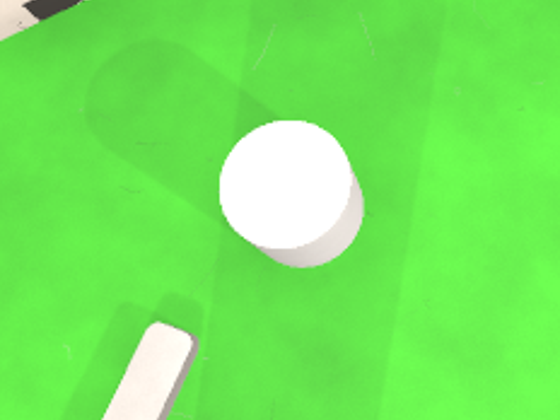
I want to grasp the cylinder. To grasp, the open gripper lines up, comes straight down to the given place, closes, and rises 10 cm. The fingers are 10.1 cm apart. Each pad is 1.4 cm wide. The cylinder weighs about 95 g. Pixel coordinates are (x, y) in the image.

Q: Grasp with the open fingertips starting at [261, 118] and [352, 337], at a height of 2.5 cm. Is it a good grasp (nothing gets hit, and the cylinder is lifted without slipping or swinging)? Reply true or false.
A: true
